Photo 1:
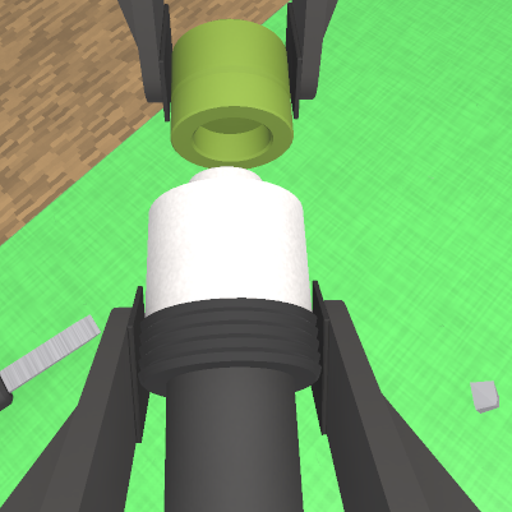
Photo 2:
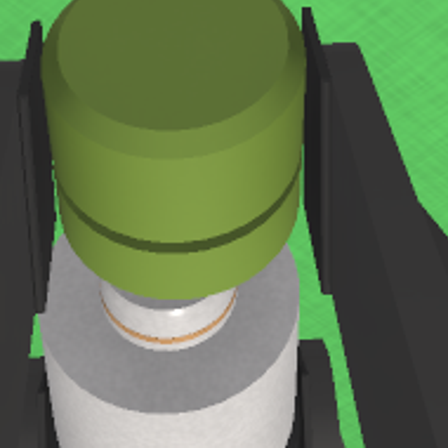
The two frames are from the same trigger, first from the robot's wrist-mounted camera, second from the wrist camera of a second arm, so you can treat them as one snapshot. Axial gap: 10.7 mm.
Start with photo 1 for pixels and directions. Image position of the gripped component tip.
(225, 185)

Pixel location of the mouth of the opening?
(232, 140)

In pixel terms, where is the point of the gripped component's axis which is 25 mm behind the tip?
(228, 300)

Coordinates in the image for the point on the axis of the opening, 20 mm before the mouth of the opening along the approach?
(235, 225)

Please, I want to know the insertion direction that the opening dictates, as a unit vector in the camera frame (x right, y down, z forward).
[-0.05, -0.88, 0.48]

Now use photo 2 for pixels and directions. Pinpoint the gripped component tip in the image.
(167, 250)

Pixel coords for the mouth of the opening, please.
(179, 194)

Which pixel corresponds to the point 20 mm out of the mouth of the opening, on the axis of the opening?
(184, 300)

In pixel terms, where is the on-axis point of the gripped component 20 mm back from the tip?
(172, 350)

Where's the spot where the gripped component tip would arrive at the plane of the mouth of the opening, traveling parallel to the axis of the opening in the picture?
(164, 191)

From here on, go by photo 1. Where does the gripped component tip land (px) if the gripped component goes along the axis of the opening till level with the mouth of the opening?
(224, 142)

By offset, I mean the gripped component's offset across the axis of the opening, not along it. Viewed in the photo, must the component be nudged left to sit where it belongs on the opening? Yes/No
No

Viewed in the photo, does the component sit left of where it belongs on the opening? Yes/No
Yes
